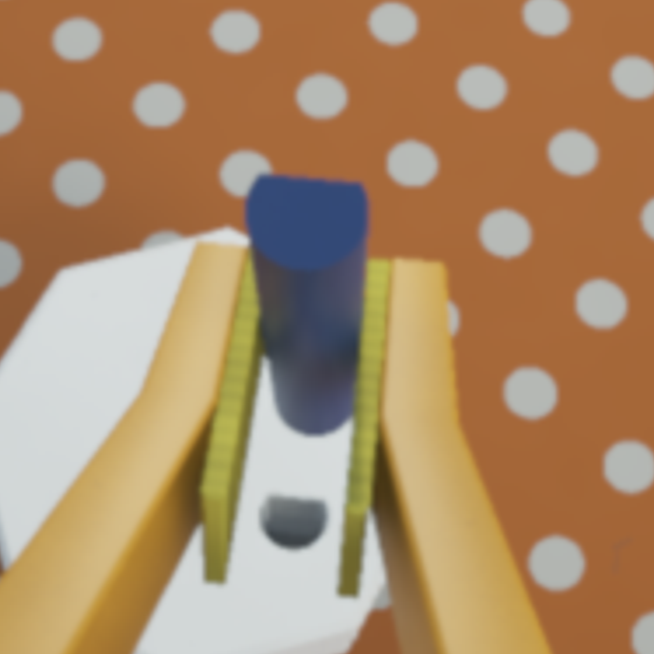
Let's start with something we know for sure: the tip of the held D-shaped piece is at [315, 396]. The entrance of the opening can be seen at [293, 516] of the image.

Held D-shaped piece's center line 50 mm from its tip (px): [309, 276]
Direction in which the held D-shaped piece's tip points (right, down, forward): [-0.02, 0.48, 0.88]
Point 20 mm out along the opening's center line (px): [296, 488]
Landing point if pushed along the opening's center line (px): [299, 517]

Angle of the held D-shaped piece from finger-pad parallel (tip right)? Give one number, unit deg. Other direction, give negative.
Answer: 0.0

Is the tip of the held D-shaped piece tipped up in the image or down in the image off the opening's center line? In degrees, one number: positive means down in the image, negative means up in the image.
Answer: -4.2

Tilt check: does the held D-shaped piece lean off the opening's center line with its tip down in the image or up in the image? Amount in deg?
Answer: Up, 4.2 degrees
